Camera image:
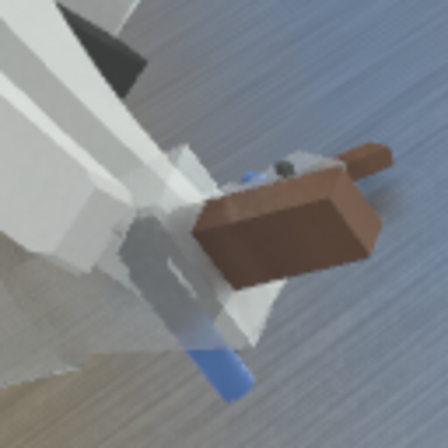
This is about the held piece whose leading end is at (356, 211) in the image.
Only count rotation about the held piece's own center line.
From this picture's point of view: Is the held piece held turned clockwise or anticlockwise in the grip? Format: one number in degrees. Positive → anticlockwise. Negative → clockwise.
-25
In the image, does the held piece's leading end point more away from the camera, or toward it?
Toward
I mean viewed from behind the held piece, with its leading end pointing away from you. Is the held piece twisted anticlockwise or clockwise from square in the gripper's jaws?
Anticlockwise
